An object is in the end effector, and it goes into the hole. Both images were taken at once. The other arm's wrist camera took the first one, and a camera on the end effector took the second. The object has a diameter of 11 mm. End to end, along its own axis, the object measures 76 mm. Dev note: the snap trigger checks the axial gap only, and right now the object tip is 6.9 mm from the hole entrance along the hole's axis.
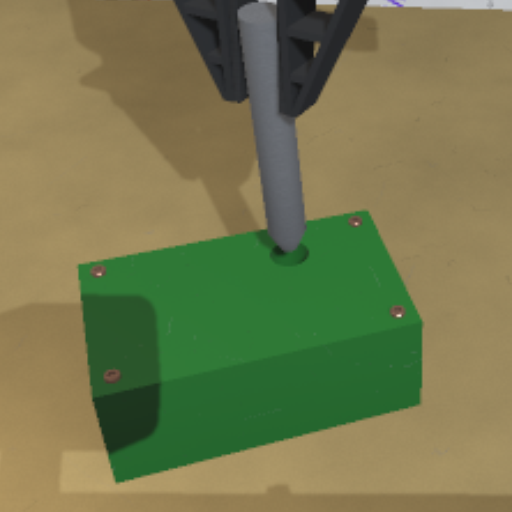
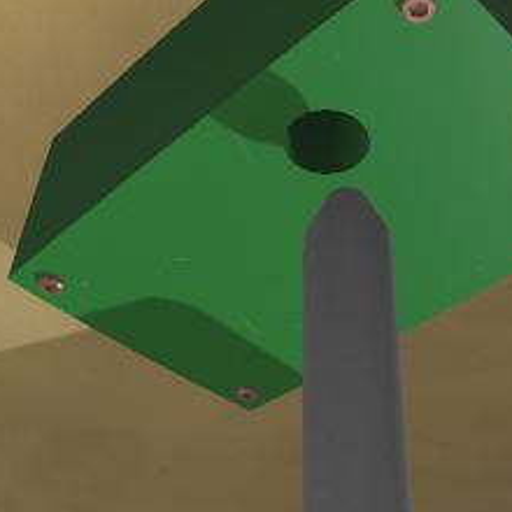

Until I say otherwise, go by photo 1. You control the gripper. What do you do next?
Swing the object's back end 3° farther from the camera, pivoting on its tip. Shift the object 0.45 cm farther from the camera. Then push it straight in.
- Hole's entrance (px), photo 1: (289, 253)
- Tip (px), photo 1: (289, 245)
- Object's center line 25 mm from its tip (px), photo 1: (280, 178)
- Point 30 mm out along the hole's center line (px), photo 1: (282, 172)
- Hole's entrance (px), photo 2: (326, 143)
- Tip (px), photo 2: (346, 200)
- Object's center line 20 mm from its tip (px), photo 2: (350, 331)
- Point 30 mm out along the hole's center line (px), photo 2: (326, 329)
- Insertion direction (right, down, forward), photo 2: [-0.06, -0.65, 0.76]
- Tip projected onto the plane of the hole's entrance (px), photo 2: (345, 163)
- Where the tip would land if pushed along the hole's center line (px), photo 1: (290, 263)
